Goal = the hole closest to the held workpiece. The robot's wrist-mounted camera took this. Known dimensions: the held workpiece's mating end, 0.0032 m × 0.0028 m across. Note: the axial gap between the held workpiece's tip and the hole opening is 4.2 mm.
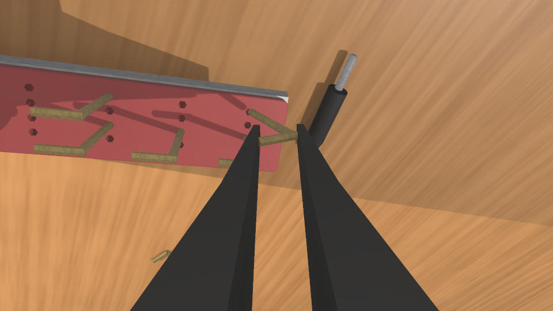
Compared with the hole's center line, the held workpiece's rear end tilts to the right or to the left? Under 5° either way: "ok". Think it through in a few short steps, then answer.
Tip at (250, 111)
30 mm back along its center line: (282, 129)
If it were straight, that would be at (259, 130)
The difference has a component of 23.5 px to the right
At about 2.68 px/mm, that's 23.5 / 2.68 = 8.8 mm
Its rear end leans asin(8.8 / 30) = 17° that way, so its tip points to the left
=> right
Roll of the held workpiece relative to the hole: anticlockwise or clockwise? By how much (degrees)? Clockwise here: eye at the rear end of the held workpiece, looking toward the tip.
Unclear from this view: probably between 1° anticlockwise and 35° anticlockwise. A closer look or another angle would help.
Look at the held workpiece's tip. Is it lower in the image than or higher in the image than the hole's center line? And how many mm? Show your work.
Tip at (250, 111), hole at (249, 112)
Gap along the axis ≈ 4.2 mm
Pushed straight in, it lands at (249, 109)
Its miss has a component of 2.4 px toward the top of the picture
Scale that way ≈ 2.14 px/mm
Offset = 2.4 / 2.14 = 1.1 mm
=> higher, 1.1 mm
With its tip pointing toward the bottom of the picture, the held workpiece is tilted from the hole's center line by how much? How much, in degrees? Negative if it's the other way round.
-1
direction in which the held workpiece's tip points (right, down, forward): [-0.45, -0.33, 0.83]
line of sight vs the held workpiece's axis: 26°
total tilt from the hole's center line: 17°
